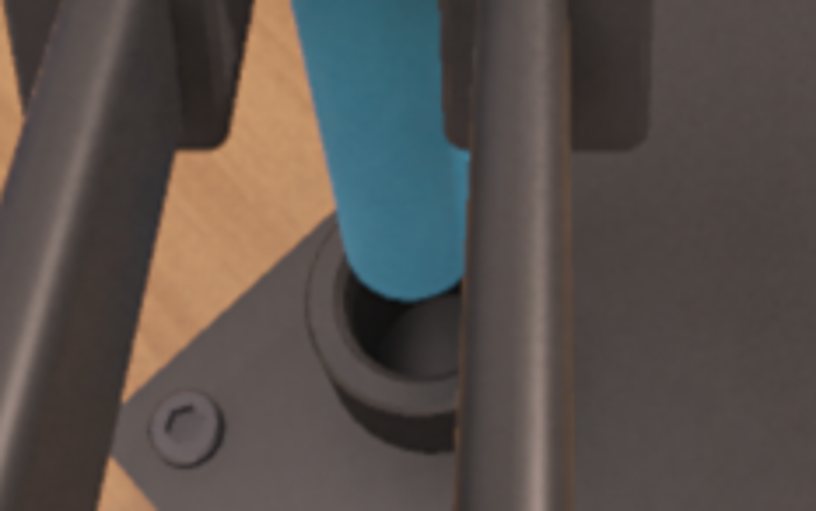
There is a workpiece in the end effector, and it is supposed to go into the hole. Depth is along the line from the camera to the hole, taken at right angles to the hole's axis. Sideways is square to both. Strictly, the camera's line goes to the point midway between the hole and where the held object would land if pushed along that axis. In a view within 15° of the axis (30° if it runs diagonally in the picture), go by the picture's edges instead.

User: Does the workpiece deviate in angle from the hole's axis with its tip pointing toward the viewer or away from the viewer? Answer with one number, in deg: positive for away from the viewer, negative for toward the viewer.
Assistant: 2

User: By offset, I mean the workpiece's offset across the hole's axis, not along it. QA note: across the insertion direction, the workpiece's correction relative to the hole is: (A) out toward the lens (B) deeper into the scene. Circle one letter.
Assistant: A

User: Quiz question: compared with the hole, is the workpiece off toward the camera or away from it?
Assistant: Away from it

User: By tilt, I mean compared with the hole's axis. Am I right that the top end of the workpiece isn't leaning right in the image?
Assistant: No

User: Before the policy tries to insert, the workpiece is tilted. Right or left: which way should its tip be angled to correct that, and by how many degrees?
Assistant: Right, 4 degrees

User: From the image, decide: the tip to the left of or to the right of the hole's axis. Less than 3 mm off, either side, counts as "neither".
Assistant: neither
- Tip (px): (411, 232)
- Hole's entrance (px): (423, 291)
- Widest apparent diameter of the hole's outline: 167 px
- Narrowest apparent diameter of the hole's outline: 156 px
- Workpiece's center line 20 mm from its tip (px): (395, 117)
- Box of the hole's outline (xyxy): [341, 214, 504, 373]
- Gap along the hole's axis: 7.8 mm
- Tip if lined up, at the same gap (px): (409, 254)
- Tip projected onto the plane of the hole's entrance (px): (425, 270)
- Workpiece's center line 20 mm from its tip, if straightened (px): (372, 117)
